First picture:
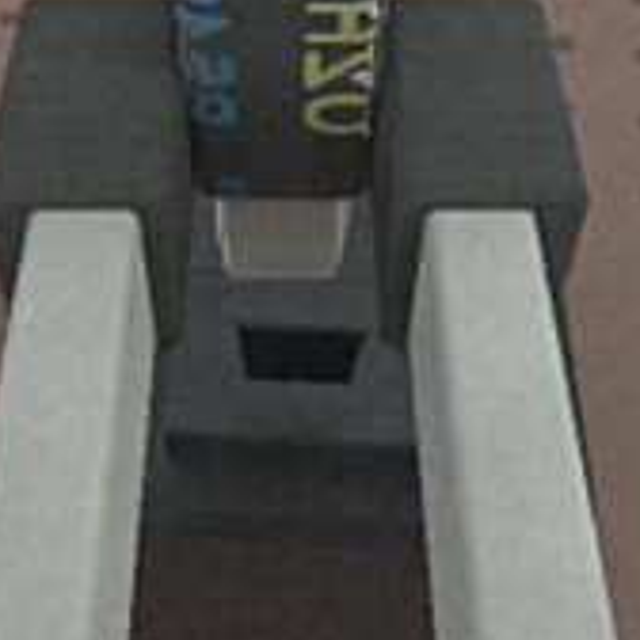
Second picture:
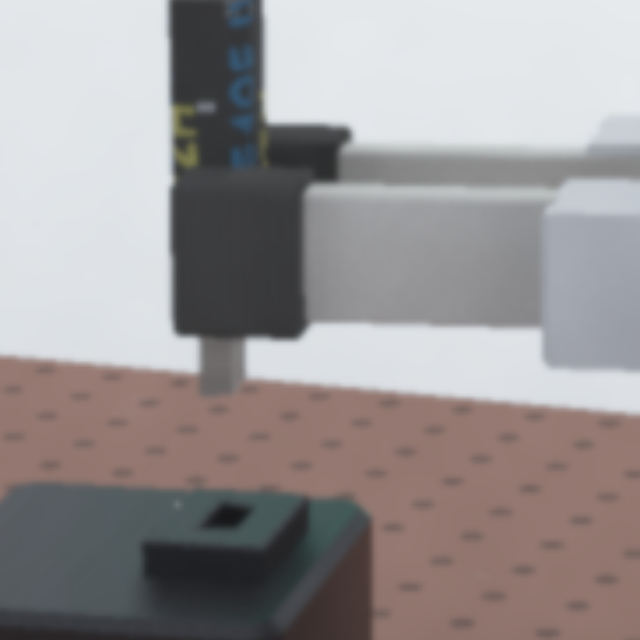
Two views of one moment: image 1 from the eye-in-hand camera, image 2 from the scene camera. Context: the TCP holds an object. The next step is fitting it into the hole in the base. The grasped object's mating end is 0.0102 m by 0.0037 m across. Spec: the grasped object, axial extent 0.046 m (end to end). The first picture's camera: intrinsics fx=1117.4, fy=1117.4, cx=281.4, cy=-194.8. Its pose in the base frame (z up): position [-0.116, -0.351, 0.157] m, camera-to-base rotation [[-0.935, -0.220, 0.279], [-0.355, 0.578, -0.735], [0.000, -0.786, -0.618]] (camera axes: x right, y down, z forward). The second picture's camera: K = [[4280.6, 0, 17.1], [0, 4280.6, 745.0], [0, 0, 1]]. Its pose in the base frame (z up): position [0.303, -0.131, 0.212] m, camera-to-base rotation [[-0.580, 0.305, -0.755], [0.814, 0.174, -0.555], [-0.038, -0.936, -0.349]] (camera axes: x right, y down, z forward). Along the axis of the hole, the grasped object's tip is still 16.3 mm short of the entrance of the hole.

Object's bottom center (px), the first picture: (281, 256)
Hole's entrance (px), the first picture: (298, 353)
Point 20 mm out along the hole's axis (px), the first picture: (301, 225)
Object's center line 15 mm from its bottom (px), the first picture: (281, 139)
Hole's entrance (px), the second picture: (226, 516)
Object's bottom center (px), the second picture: (224, 386)
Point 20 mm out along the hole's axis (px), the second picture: (223, 351)
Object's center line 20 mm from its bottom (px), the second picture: (220, 217)
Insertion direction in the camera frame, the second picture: [0.04, 0.94, 0.35]
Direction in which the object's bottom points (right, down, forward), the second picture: [0.04, 0.94, 0.35]
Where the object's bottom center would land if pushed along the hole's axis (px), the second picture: (227, 519)
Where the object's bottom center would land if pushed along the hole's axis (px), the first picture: (281, 357)
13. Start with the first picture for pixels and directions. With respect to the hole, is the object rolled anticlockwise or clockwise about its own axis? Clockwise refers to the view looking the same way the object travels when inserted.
Anticlockwise
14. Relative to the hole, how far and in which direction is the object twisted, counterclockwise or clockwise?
It's twisted 3° counterclockwise.
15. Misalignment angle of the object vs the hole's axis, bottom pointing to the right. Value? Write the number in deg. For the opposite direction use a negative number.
0
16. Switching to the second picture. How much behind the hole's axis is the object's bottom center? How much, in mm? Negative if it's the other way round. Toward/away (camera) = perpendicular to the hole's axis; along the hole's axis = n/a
-1.5
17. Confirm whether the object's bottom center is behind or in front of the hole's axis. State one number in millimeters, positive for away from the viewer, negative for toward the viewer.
-1.5
